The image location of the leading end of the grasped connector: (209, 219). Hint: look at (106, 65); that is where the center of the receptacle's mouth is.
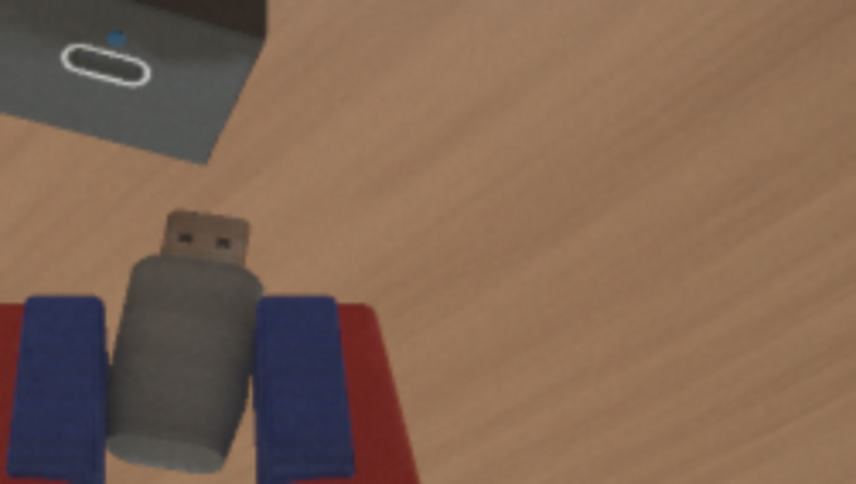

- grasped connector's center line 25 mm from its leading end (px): (165, 453)
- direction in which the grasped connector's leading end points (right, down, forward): [0.17, -0.82, 0.54]
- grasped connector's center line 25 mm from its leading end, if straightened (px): (192, 442)
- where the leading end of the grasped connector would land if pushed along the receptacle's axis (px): (220, 79)
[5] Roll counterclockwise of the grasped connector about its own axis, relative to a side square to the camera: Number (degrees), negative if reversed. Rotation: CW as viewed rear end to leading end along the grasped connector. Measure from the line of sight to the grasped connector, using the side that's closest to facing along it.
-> 5.7
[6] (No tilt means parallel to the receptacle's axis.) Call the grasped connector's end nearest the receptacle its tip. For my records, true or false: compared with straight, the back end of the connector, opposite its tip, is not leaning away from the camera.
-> False
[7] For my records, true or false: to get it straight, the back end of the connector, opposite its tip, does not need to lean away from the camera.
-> True
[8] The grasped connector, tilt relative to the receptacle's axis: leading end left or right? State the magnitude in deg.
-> right, 4.9 deg
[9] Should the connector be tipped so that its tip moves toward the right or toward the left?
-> Its tip should move toward the left.
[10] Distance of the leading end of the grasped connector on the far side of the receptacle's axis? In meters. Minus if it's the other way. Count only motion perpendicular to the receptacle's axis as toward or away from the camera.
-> 0.0000
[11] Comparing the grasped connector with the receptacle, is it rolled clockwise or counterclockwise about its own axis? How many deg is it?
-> counterclockwise, 17.2 deg
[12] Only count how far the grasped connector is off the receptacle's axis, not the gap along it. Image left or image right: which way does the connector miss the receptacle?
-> Image right
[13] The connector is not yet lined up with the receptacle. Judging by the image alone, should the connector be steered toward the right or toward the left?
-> Toward the left
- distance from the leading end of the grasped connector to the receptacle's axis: 0.0126 m
